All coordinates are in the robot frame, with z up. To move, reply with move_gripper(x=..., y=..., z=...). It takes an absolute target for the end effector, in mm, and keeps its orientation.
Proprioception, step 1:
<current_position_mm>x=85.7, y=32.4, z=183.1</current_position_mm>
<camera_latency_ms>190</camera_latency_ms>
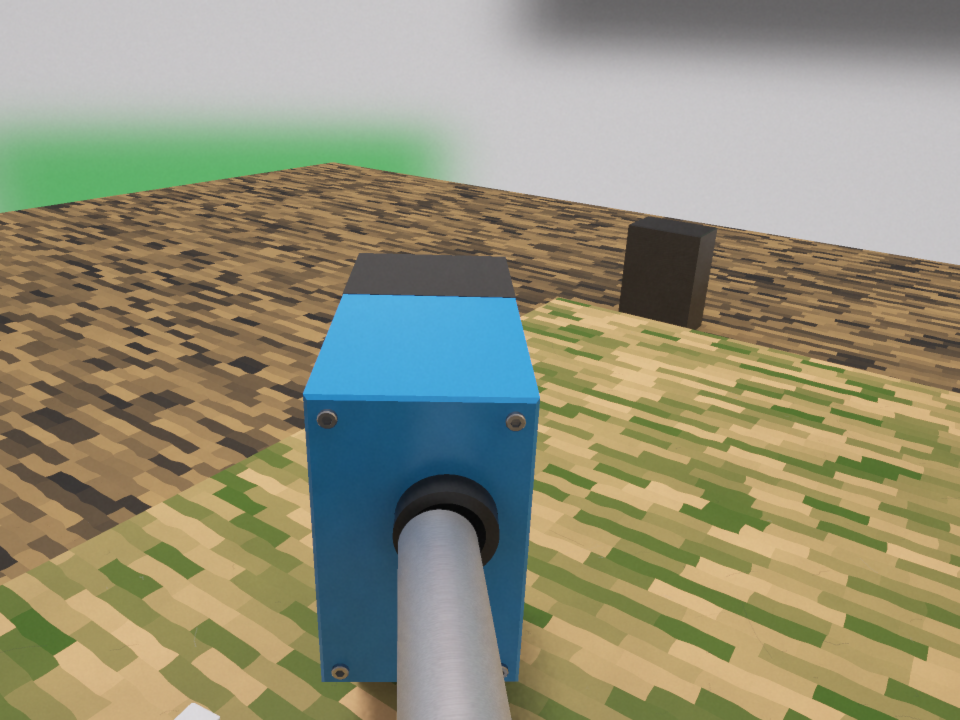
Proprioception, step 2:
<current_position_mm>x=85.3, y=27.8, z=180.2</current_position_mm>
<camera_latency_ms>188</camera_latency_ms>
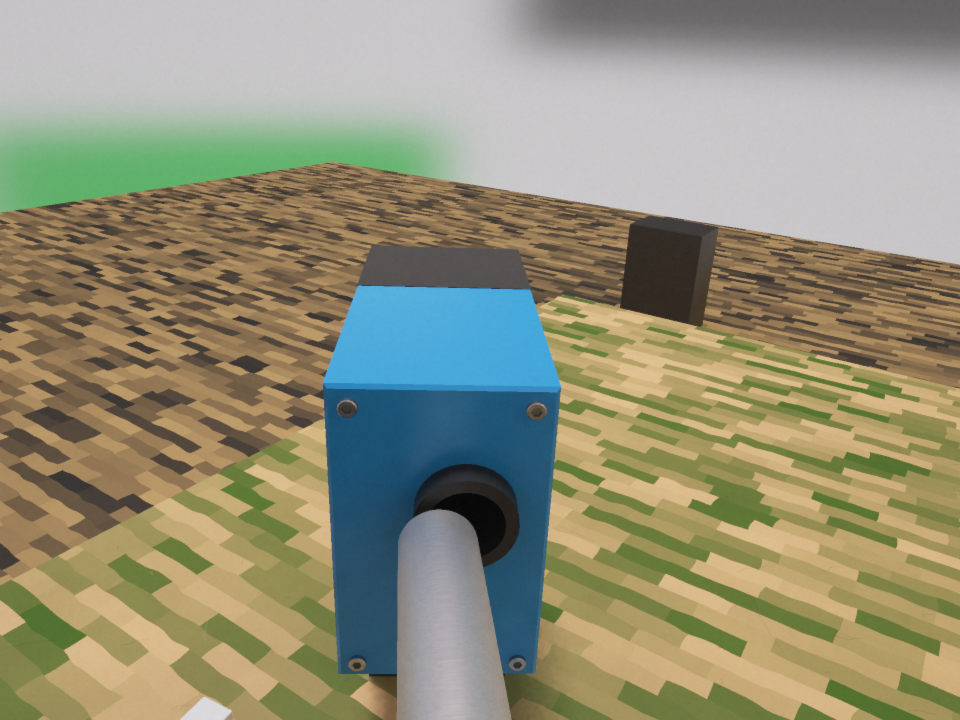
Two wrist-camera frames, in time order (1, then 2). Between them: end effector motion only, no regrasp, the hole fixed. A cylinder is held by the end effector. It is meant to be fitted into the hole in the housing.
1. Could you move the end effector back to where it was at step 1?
move_gripper(x=85.7, y=32.4, z=183.1)
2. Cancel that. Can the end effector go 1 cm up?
move_gripper(x=85.3, y=27.8, z=190.2)
